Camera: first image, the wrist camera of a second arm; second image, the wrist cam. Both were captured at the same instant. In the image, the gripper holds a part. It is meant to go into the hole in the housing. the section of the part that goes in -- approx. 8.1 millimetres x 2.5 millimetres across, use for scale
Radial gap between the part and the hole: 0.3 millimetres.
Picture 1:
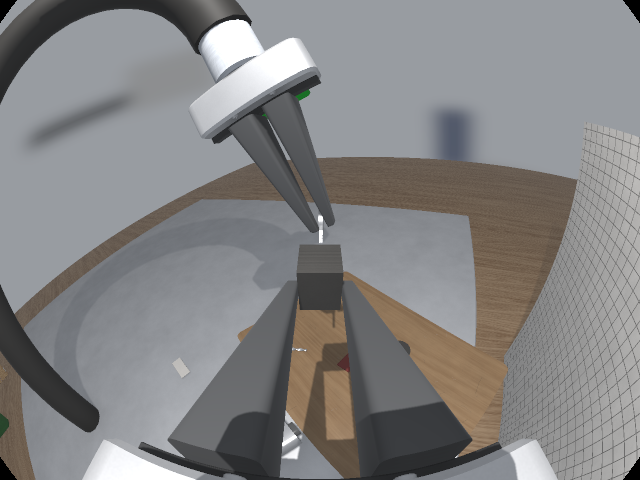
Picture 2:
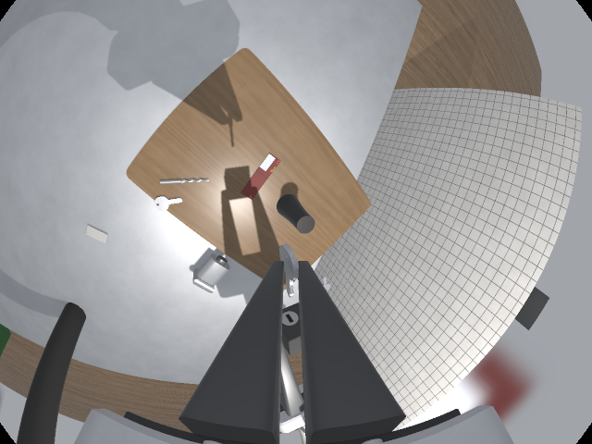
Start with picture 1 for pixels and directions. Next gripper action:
Twist the part 3° counterclockwise, as seen from its back end. Shift the part 2 mm left. Then guide it straight in.
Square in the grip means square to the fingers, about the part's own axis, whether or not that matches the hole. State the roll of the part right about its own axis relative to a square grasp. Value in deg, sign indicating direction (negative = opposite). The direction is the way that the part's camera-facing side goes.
25
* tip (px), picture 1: [320, 244]
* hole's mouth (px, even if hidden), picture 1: [317, 267]
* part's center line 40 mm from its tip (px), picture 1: [321, 218]
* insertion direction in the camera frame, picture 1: [0.00, 0.57, -0.82]
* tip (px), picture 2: [290, 296]
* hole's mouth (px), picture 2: [289, 318]
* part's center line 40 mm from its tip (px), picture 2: [288, 252]
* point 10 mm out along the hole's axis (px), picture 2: [288, 311]
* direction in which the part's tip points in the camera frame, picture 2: [0.02, 0.87, 0.50]
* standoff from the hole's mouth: 27 mm
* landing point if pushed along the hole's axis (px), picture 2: [292, 317]
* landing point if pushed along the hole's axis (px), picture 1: [320, 267]
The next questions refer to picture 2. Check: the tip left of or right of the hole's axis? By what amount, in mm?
right, 2 mm
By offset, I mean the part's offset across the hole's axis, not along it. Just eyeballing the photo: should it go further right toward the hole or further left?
It should go further left.
